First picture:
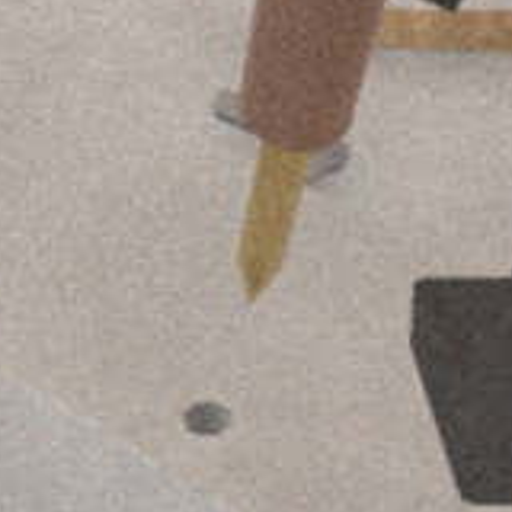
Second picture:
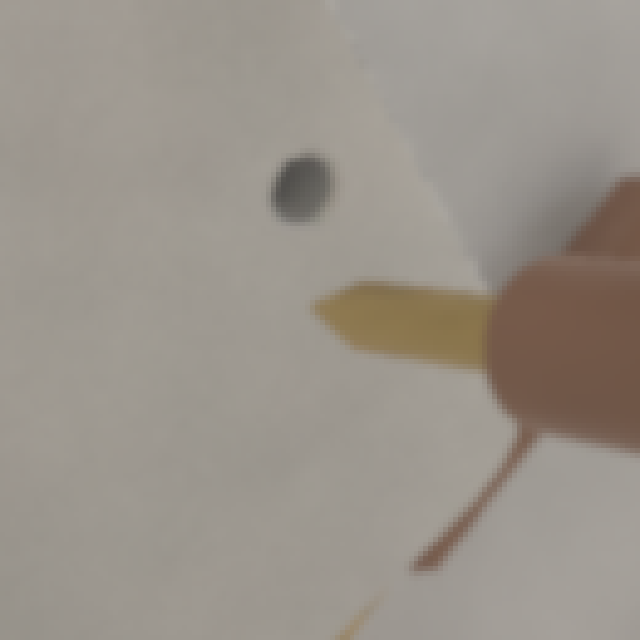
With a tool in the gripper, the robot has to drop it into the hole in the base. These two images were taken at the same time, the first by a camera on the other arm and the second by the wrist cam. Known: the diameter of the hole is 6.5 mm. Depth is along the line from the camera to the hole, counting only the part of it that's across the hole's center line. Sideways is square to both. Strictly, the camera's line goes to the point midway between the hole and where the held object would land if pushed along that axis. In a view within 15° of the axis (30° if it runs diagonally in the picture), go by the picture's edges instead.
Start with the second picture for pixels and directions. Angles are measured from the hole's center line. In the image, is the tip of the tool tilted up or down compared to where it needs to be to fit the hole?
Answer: down

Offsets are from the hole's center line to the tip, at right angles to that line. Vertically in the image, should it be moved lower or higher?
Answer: Higher

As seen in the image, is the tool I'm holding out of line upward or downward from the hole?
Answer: downward

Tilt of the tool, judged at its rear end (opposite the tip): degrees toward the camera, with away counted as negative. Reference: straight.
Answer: 10.4°

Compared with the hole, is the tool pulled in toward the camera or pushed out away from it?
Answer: Pulled in

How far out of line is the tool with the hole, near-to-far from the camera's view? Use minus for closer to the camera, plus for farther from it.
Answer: -3.2 mm
